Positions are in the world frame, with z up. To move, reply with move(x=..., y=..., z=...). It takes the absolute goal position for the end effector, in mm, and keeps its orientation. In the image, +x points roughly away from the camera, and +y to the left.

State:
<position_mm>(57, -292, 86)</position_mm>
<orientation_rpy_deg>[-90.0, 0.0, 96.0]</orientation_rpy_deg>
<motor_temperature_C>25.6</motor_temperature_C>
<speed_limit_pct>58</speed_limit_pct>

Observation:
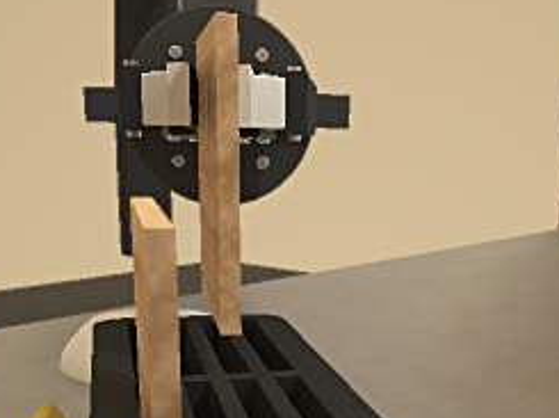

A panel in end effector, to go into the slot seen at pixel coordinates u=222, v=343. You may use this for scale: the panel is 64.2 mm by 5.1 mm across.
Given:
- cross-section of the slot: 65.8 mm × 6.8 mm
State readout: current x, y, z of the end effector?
(57, -292, 86)
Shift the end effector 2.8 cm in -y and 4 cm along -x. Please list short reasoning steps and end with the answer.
Now at (57, -292, 86)
Move by (-40, -28, 0)
x: 57 - 40 = 17
y: -292 - 28 = -320
z: 86 + 0 = 86
=> move(x=17, y=-320, z=86)
